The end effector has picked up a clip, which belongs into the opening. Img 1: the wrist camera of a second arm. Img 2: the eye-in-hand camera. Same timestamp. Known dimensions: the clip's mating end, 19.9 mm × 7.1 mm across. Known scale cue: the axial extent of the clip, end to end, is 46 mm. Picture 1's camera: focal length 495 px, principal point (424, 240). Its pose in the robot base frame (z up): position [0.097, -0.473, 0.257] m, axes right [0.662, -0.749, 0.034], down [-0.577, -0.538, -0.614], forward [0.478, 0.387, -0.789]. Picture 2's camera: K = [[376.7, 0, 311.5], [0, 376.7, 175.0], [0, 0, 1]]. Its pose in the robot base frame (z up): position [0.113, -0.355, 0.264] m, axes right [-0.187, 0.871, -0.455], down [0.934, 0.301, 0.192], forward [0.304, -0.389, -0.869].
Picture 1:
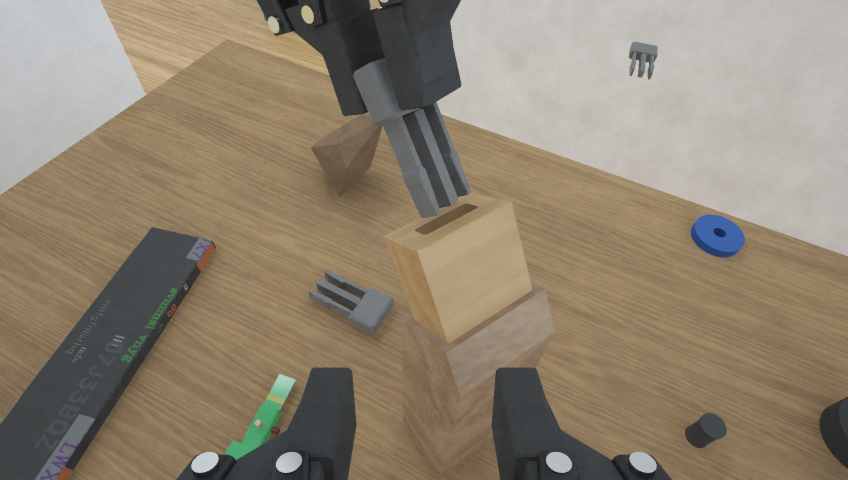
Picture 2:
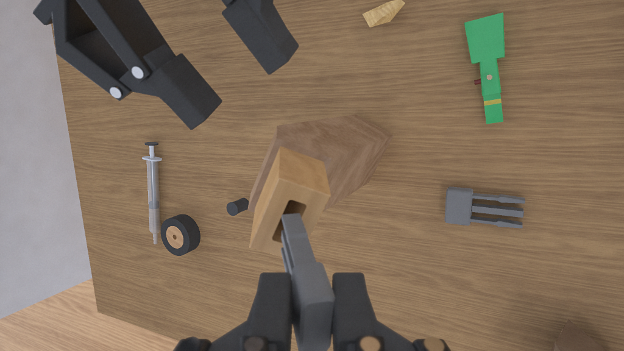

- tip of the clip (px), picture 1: (446, 205)
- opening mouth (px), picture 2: (288, 222)
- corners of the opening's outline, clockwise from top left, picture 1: (413, 230), (465, 203), (479, 206), (425, 235)
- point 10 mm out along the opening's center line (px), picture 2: (288, 237)
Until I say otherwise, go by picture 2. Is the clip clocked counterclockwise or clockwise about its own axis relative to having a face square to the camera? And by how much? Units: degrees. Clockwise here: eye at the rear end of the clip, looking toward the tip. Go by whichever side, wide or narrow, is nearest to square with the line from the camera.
clockwise, 14.2 degrees
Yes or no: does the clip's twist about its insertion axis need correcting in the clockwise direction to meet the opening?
Yes
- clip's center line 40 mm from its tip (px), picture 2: (312, 313)
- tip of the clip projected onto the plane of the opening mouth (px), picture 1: (449, 214)
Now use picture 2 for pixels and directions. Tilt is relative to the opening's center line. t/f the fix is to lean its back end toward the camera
true
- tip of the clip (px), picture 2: (290, 232)
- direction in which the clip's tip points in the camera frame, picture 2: [-0.22, -0.48, 0.85]
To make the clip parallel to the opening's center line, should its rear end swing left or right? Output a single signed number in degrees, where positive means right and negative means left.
-9.6
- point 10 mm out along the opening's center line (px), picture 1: (437, 188)
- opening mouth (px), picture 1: (446, 218)
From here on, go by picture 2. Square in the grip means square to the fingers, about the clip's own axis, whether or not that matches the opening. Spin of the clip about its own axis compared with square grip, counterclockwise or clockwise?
clockwise
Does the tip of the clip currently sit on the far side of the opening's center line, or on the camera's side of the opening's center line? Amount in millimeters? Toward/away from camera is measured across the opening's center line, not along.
far side, 3 mm
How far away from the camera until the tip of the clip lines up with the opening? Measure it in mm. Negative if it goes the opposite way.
-3
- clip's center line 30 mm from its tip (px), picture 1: (409, 112)
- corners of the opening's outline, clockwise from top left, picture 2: (289, 198), (307, 204), (288, 245), (271, 239)
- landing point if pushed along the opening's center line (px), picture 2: (290, 228)
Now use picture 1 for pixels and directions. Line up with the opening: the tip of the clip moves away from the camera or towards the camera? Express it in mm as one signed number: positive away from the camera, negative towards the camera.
-2
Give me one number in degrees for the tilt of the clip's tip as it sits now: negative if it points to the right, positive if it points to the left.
-5.2°
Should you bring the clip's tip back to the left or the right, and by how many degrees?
The left, 5.2°
